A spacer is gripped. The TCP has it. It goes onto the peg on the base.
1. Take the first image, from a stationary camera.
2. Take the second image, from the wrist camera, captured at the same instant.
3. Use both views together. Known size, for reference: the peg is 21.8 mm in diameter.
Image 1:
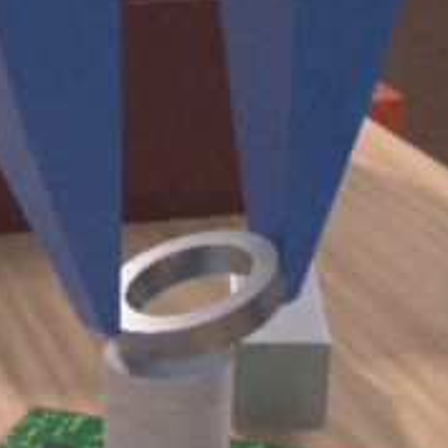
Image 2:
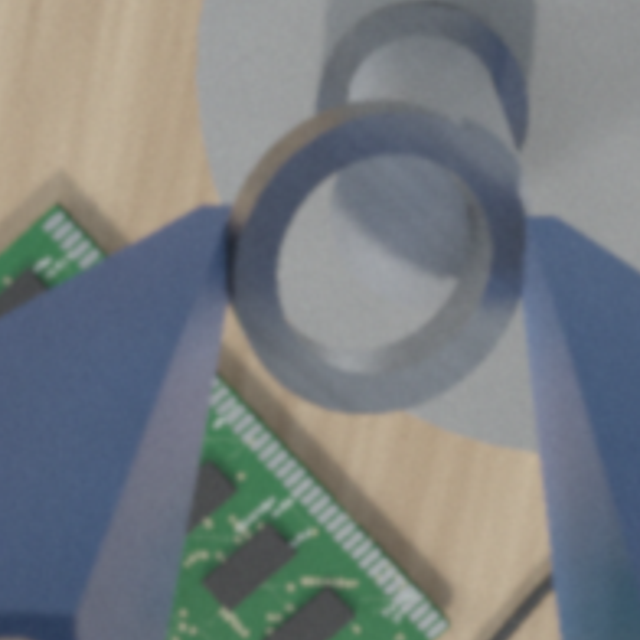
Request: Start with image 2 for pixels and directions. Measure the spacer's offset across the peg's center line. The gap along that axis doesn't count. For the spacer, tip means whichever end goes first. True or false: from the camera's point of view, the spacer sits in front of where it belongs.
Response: False
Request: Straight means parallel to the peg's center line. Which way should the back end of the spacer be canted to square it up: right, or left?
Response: It should be canted left.
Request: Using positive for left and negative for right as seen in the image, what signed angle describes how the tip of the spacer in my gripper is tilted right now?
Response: 18.6°
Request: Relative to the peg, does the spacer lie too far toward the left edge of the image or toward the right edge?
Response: It lies too far toward the left edge.
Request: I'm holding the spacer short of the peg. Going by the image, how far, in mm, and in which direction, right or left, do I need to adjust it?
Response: 6.6 mm, right
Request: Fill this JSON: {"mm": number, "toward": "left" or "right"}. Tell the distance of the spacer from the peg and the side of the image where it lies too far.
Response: {"mm": 6.6, "toward": "left"}
